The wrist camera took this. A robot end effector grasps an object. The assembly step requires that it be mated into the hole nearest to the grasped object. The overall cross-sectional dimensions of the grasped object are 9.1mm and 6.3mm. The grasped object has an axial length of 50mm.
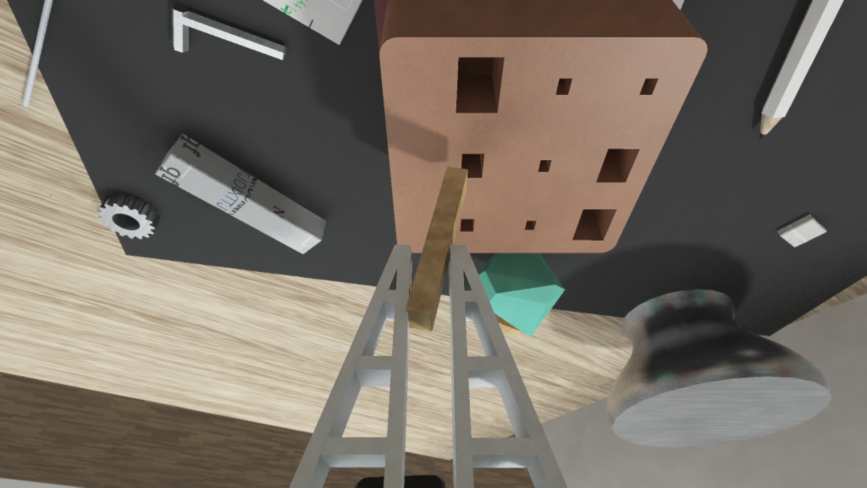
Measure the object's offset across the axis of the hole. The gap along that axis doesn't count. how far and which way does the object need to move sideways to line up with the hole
5 mm right
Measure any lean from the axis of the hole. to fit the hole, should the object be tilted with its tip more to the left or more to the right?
left
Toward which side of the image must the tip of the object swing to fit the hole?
Left
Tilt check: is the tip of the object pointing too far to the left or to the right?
right
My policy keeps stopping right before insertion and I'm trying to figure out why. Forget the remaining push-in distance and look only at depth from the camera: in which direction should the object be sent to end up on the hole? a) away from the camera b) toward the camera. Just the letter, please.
a
